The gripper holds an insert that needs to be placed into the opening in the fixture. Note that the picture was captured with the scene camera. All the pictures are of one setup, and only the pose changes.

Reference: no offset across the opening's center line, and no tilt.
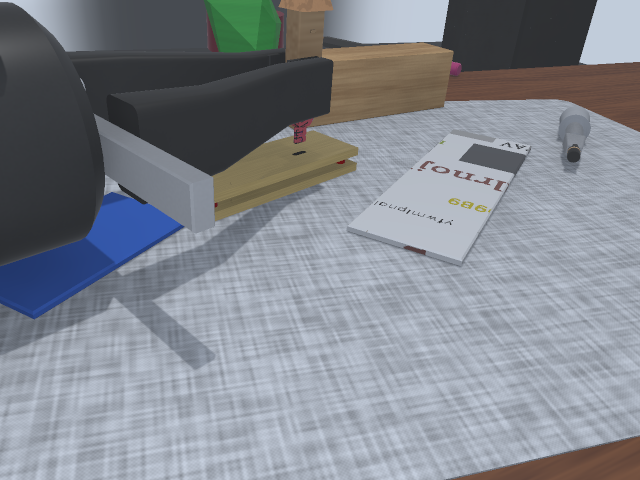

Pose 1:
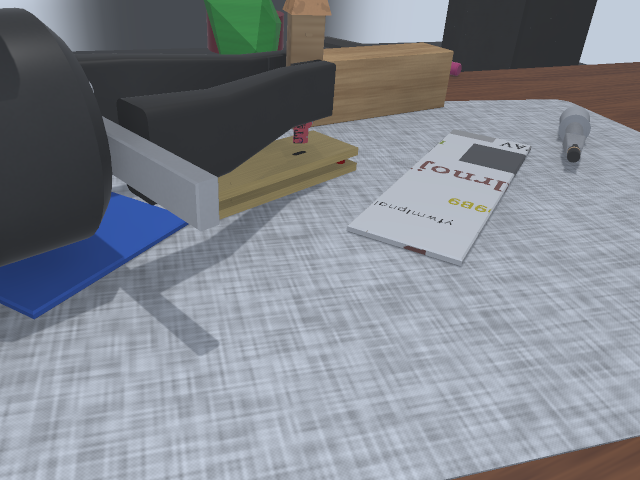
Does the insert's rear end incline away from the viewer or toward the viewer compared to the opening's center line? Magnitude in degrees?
0°
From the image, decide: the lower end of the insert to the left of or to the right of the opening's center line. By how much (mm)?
Right, 0.3 mm
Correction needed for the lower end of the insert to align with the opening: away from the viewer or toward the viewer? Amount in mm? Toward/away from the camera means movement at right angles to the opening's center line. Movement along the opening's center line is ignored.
Toward, 4.4 mm
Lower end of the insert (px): (300, 142)
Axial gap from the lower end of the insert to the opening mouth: 3.0 mm
